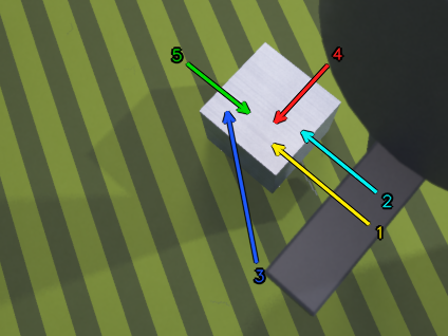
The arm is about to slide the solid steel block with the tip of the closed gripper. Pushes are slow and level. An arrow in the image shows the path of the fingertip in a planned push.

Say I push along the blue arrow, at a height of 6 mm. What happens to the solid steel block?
It slides, and turns clockwise by about 25° (seen from above).
